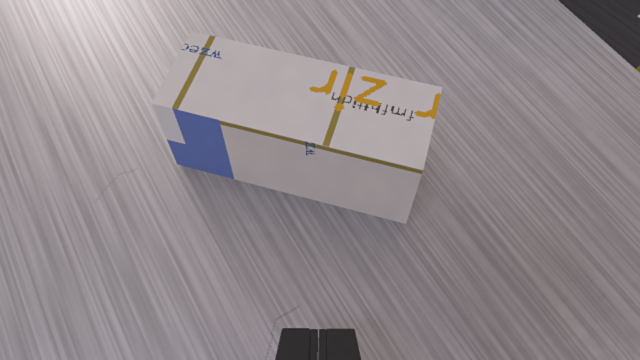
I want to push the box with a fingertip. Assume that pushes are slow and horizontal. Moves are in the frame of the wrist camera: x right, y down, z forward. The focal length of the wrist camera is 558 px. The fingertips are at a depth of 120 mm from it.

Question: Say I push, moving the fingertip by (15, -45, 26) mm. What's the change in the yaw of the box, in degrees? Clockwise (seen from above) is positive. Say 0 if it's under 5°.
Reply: -18

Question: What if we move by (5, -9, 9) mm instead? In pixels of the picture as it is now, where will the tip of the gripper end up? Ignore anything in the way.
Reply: (341, 300)
